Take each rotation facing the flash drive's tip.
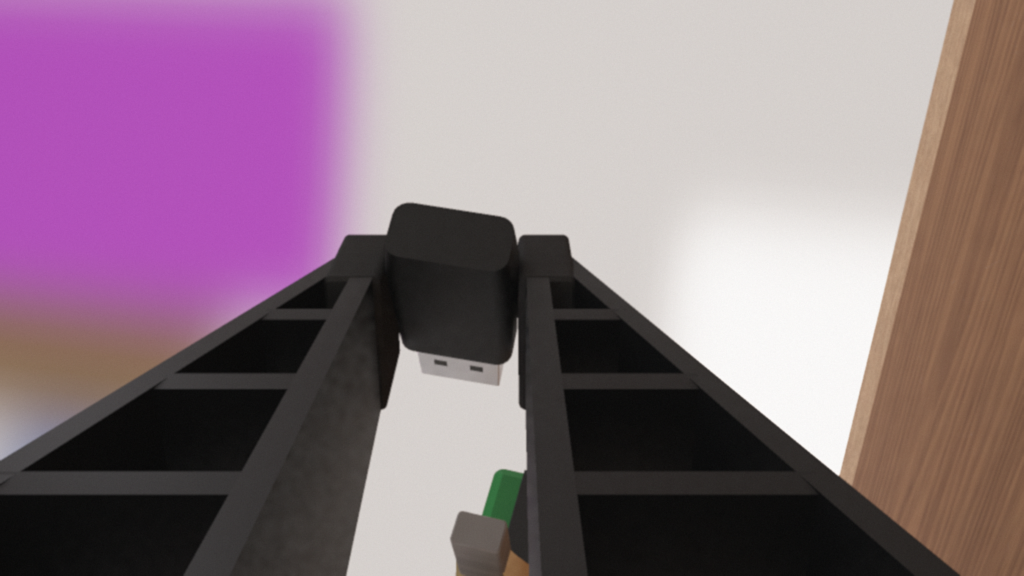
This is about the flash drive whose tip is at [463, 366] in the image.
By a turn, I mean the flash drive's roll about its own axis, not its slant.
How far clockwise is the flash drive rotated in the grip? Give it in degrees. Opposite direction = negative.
-10
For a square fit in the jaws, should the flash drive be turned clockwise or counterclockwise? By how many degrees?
clockwise, 10°
